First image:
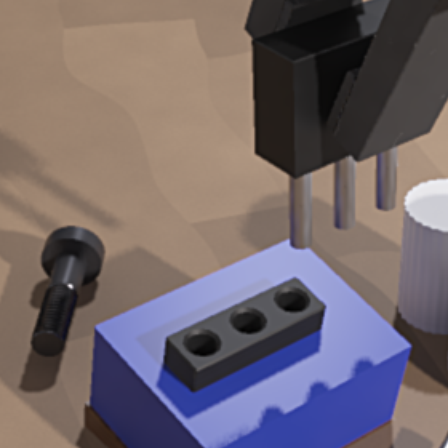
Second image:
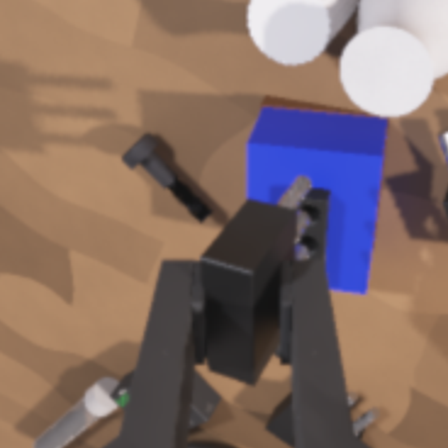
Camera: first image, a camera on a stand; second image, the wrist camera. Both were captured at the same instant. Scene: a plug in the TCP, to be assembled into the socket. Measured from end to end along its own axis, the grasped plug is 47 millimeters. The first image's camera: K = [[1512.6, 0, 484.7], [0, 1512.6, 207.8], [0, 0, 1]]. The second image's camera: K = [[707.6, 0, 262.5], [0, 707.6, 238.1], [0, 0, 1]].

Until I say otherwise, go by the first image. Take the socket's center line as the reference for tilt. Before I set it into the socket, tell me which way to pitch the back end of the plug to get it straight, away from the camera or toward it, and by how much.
Toward the camera by 9°

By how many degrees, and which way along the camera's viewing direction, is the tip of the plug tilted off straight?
9° toward the camera

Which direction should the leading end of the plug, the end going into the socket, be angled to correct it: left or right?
left

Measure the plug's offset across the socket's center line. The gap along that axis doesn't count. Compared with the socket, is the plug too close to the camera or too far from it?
Too far

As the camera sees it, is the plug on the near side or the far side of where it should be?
the far side

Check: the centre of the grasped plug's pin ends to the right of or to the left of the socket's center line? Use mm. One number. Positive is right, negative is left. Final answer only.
16

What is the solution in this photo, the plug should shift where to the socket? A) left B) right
A
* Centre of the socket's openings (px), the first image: [248, 320]
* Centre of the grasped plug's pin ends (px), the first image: [344, 224]
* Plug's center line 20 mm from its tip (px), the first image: [344, 143]
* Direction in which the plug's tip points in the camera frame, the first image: [-0.05, 0.85, 0.53]
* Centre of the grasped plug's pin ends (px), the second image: [302, 218]
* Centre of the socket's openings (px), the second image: [307, 244]
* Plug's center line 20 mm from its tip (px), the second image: [274, 258]
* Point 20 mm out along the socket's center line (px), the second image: [297, 284]
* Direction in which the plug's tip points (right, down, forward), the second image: [0.41, -0.56, 0.72]
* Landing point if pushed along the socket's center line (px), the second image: [311, 184]
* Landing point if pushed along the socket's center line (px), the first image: [332, 282]
